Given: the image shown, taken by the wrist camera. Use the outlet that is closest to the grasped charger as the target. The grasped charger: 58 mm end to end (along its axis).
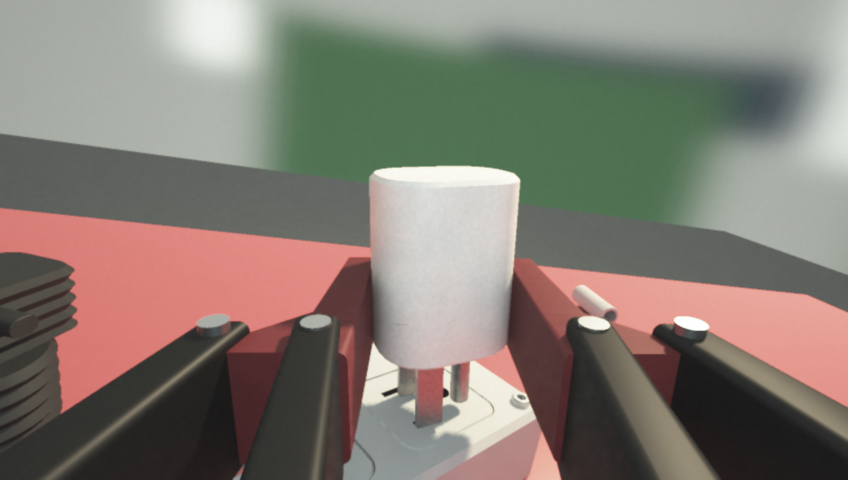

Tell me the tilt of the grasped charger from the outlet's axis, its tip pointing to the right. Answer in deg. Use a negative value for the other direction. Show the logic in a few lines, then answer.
Tip at (437, 403)
50 mm back along its center line: (443, 207)
If it were straight, that would be at (475, 210)
The difference has a component of 32.1 px to the left
At about 4.57 px/mm, that's 32.1 / 4.57 = 7.0 mm
Its back end leans asin(7.0 / 50) = 8° that way, so its tip points to the right
=> 8

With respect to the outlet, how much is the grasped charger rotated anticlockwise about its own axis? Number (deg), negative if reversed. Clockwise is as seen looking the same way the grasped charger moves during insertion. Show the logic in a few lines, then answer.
Across its tip, its midline runs from (407, 411) to (467, 396)
Matched to the outlet, that would run from (412, 417) to (460, 391)
So it's rolled about 20° clockwise
=> -20

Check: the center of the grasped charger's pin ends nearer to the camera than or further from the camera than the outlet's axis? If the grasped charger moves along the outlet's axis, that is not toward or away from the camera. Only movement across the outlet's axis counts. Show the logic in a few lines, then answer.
Tip at (437, 403), outlet at (423, 398)
Gap along the axis ≈ 1.5 mm
Pushed straight in, it lands at (436, 408)
Its miss has a component of 7.0 px nearer to the camera
Scale that way ≈ 2.43 px/mm
Offset = 7.0 / 2.43 = 2.9 mm
=> Nearer

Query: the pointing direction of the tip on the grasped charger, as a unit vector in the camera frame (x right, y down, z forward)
[-0.02, 0.96, 0.28]
